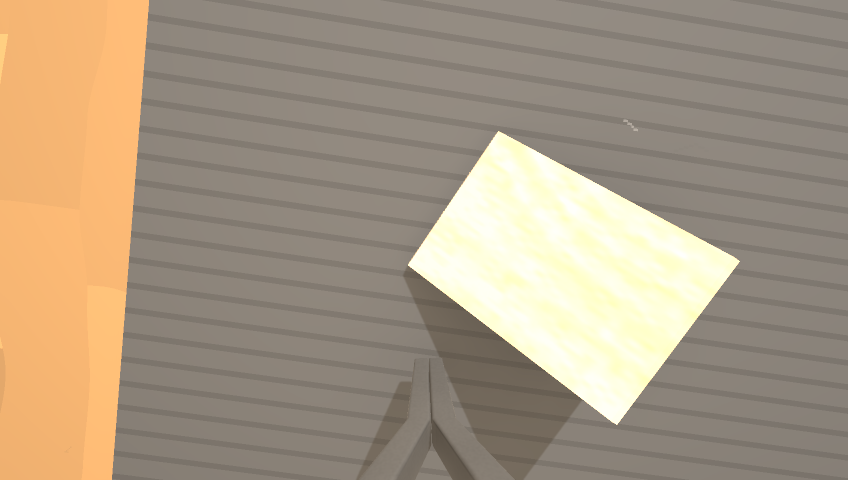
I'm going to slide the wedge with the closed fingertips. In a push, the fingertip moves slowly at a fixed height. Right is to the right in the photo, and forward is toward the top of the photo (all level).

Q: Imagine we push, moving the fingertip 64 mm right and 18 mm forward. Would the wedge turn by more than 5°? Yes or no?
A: Yes
